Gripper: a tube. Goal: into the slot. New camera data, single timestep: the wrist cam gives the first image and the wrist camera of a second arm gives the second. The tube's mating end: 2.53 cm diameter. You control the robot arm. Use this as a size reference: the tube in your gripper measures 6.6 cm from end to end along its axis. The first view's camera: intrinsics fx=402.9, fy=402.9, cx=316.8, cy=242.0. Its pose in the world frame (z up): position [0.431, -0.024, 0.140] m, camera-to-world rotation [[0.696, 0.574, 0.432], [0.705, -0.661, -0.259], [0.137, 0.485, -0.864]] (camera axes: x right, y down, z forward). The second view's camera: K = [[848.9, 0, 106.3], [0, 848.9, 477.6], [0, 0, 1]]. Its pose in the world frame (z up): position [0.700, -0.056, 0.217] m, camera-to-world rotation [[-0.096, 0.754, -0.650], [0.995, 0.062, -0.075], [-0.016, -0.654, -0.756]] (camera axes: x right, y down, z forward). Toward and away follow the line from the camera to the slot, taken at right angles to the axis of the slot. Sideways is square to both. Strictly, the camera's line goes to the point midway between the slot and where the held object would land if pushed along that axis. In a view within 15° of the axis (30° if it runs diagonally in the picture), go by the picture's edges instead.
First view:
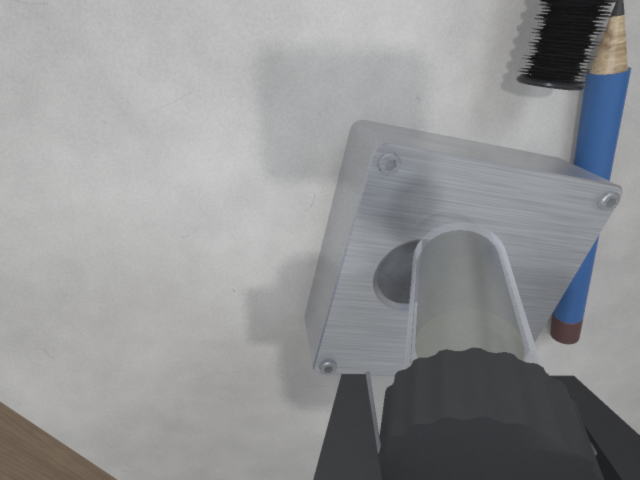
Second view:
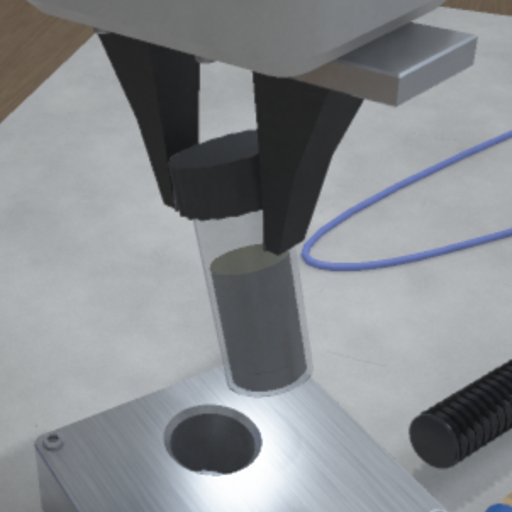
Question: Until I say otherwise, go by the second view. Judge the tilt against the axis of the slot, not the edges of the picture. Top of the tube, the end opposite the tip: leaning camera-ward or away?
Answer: Away

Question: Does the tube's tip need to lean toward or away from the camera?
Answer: It needs to lean away from the camera.

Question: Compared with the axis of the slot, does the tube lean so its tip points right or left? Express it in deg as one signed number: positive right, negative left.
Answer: 17

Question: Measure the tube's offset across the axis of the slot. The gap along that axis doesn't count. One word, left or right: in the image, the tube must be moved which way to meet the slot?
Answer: left

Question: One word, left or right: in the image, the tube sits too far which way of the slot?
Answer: right

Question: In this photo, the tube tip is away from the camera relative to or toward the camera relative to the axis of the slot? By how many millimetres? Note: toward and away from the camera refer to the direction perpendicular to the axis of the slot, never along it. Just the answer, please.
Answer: Away, 10.7 mm

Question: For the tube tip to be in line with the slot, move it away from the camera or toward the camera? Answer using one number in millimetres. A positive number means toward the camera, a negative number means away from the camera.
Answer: 10.7
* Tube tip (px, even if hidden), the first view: (458, 260)
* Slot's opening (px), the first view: (415, 277)
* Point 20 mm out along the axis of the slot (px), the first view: (438, 314)
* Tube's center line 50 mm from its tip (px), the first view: (473, 402)
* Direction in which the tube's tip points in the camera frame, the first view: [0.24, -0.48, 0.85]
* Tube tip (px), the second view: (270, 377)
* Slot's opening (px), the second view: (212, 438)
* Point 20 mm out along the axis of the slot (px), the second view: (218, 390)
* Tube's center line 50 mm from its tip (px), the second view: (240, 209)
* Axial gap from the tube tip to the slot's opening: 17.7 mm
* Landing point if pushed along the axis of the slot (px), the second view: (262, 420)
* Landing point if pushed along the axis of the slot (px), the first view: (434, 232)
